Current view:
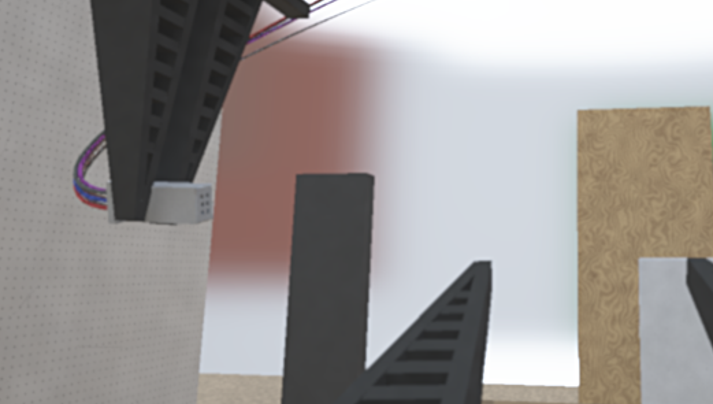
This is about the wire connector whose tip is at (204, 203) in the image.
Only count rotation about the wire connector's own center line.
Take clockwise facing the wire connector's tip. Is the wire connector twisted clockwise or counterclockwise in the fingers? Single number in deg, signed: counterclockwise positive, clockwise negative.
+16
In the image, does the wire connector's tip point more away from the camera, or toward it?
Toward
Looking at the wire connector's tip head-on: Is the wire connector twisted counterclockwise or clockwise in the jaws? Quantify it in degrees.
Counterclockwise, 16 degrees
